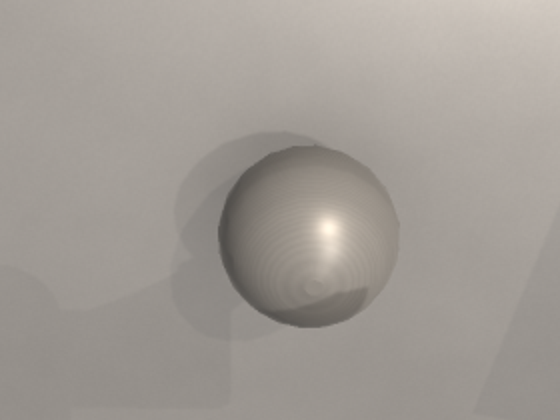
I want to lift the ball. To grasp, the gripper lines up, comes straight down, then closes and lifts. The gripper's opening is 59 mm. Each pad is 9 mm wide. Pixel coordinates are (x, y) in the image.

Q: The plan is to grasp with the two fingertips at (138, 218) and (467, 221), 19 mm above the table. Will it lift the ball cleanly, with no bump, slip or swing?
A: Yes.
